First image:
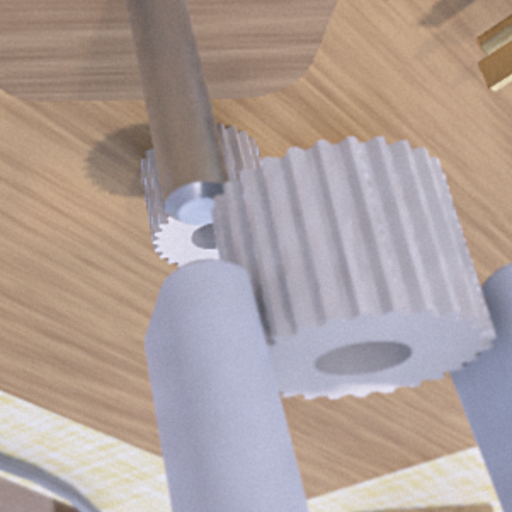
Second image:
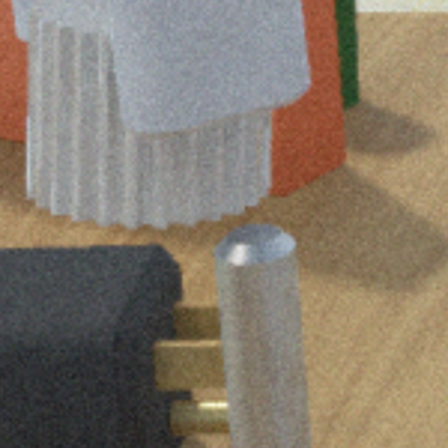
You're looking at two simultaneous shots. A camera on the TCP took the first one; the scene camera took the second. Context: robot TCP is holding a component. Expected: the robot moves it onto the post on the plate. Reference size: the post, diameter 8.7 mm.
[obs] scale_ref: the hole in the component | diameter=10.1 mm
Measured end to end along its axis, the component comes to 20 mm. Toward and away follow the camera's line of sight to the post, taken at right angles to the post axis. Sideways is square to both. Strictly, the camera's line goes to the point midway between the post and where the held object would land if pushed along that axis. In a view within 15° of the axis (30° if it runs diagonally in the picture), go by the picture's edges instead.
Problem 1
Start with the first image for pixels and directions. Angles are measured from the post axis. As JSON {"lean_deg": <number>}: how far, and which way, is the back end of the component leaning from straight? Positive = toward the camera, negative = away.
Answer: {"lean_deg": -6}

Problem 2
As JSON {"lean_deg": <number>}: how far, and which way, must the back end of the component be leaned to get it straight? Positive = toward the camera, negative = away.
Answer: {"lean_deg": 6}

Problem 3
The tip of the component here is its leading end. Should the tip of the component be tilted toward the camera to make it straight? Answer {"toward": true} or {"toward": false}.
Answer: {"toward": false}

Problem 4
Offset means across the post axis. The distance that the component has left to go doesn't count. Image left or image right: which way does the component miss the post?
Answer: Image right

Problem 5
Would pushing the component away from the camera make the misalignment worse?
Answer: No

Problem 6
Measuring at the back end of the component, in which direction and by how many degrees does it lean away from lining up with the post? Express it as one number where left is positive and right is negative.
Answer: +3°

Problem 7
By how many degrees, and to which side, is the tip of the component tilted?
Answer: 3° to the right
